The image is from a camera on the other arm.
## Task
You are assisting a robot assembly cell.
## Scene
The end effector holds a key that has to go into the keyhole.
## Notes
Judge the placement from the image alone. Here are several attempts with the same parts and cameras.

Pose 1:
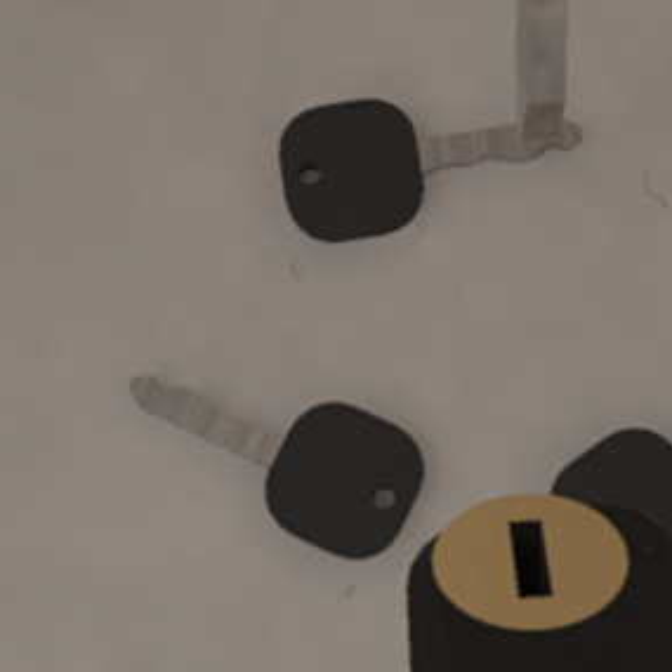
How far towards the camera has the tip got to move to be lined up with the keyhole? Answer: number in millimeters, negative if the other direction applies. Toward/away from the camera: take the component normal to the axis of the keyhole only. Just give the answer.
0.0
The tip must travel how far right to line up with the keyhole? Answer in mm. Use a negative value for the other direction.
0.0
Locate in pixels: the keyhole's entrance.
(530, 558)

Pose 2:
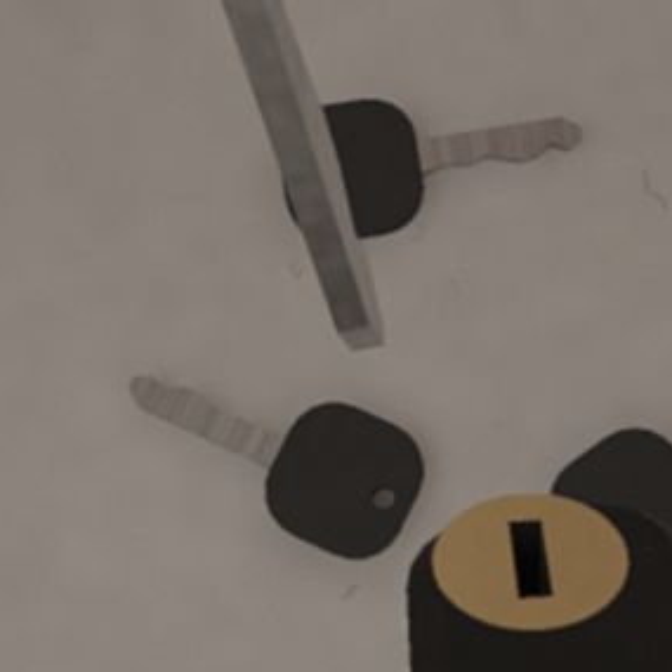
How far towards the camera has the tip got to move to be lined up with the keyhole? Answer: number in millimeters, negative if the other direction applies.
-0.3
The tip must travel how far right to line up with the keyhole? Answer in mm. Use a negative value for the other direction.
+9.3
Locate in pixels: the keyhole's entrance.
(530, 558)

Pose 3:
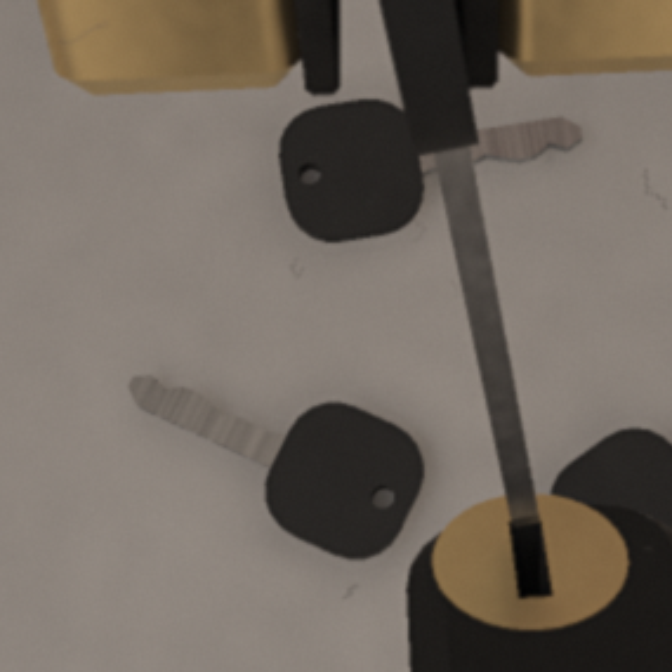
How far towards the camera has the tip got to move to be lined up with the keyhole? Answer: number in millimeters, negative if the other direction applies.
+2.3
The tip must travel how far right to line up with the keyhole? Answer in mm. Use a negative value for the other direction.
+0.3
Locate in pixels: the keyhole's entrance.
(530, 558)

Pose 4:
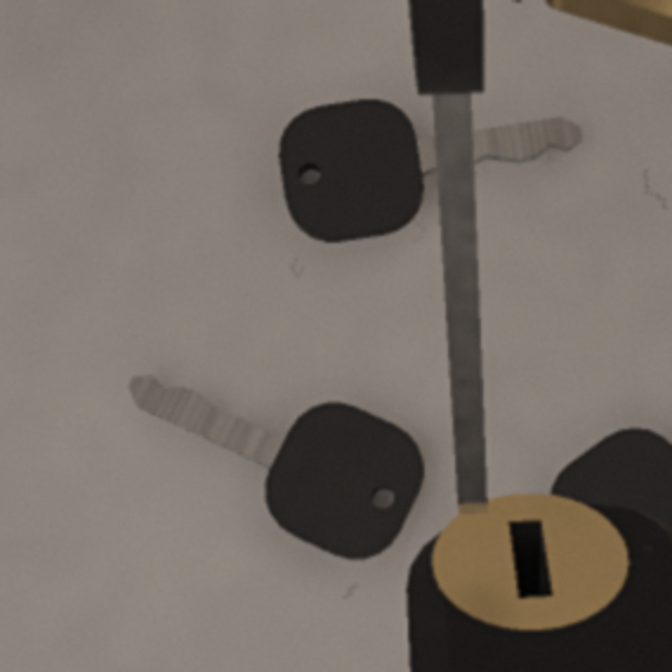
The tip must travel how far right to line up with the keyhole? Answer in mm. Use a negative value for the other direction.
+3.7
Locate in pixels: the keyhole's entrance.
(530, 558)

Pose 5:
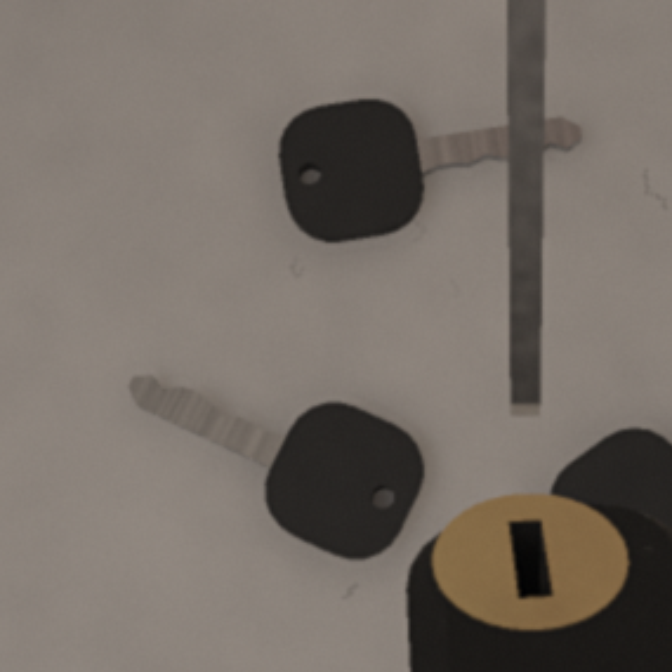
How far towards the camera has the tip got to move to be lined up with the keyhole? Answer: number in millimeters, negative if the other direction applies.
+3.7
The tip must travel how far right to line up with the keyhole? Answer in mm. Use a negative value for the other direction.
+0.4
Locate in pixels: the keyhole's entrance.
(530, 558)

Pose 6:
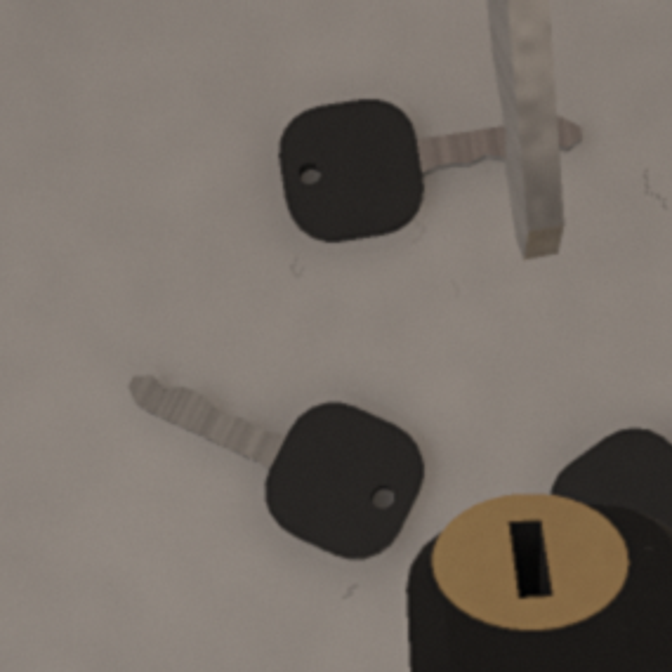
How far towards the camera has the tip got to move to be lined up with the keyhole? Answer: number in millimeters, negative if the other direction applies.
-1.5
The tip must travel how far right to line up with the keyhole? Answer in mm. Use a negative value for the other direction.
-0.1
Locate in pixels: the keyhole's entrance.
(530, 558)

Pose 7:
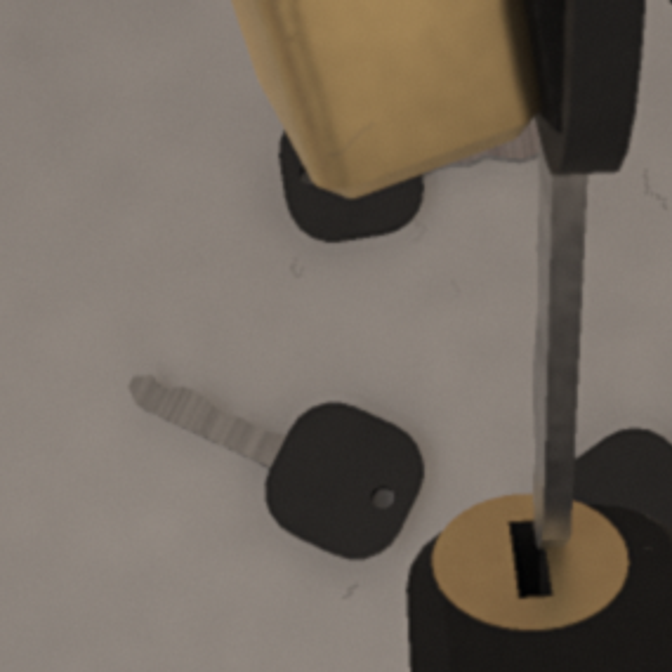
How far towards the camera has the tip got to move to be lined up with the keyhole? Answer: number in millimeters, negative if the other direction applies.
+2.0
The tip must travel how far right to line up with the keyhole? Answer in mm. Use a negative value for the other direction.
-1.2
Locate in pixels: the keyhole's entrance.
(530, 558)
